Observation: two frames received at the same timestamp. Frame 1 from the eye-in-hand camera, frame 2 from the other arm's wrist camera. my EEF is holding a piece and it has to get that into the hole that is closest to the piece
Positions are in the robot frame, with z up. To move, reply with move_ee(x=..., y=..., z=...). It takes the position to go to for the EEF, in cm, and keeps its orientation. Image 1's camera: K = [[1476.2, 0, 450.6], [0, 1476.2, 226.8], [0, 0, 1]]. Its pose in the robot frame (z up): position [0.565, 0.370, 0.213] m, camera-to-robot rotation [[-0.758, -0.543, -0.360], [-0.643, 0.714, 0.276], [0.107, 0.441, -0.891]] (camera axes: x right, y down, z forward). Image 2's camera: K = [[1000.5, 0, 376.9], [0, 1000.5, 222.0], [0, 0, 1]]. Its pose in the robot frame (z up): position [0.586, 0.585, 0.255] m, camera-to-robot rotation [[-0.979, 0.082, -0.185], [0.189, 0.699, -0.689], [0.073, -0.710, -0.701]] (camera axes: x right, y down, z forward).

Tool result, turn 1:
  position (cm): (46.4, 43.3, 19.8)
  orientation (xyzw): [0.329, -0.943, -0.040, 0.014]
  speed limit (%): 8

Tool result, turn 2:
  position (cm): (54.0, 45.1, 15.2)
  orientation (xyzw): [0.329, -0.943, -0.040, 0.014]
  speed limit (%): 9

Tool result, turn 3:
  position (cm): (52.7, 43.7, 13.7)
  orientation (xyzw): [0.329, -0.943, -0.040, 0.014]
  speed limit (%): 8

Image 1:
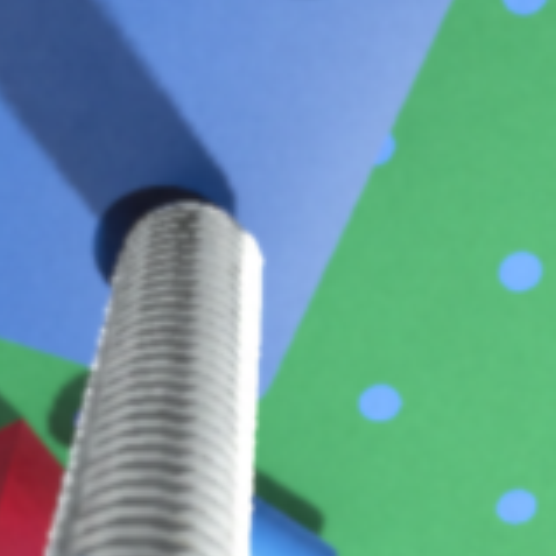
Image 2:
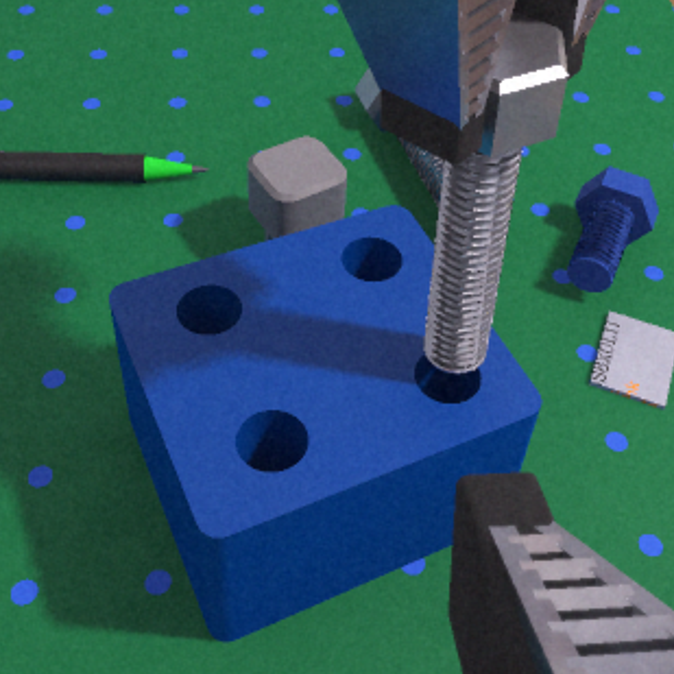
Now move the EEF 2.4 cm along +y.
move_ee(x=52.7, y=46.1, z=13.7)

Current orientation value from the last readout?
[0.329, -0.943, -0.040, 0.014]

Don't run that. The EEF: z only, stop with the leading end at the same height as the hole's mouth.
move_ee(x=52.7, y=43.7, z=13.1)
